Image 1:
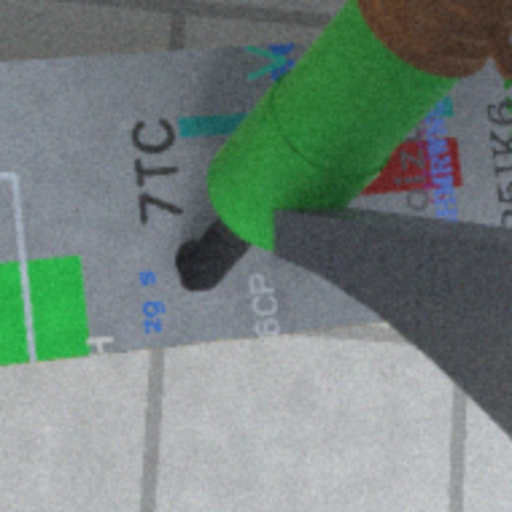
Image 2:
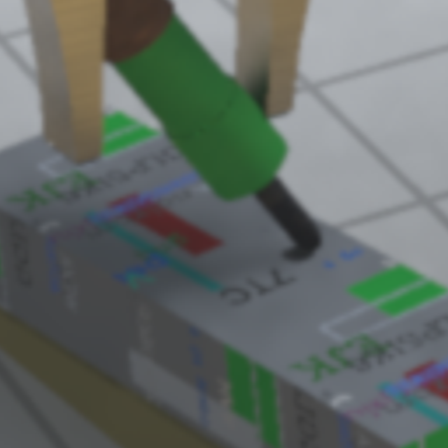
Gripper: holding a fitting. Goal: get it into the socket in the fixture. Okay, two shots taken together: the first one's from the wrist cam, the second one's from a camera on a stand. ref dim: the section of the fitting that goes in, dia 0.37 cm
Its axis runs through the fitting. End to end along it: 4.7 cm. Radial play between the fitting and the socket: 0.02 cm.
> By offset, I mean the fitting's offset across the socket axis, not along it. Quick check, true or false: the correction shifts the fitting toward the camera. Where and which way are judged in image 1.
False
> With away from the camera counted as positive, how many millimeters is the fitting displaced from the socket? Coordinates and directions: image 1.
-1.1 mm
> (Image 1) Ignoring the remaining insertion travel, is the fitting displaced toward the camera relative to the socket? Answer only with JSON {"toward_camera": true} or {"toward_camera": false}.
{"toward_camera": true}
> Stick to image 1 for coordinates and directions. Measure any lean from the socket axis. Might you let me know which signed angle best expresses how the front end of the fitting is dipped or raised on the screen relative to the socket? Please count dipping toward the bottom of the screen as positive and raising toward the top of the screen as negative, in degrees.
+28.2°
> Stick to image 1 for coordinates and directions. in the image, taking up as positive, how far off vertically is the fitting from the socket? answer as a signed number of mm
-1.8 mm
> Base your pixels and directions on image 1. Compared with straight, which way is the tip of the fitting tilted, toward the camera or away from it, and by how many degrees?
Toward the camera, 9.6°
